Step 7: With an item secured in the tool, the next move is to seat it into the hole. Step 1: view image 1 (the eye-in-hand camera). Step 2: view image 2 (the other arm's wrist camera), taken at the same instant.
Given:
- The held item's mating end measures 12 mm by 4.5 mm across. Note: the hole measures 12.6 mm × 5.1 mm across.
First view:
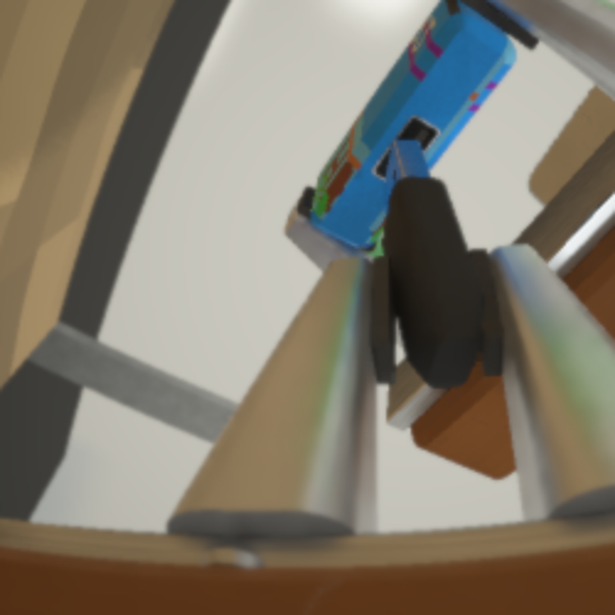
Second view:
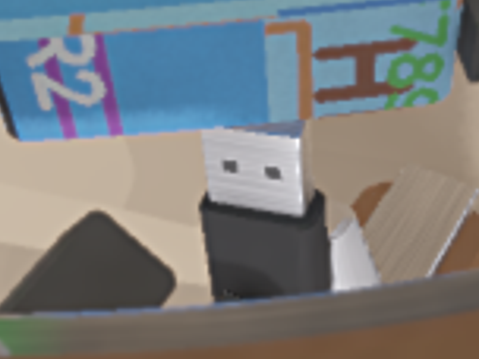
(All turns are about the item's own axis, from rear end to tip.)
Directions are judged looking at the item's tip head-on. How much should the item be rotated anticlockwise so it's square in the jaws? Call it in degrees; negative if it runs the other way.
-15
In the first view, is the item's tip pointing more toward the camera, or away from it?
away
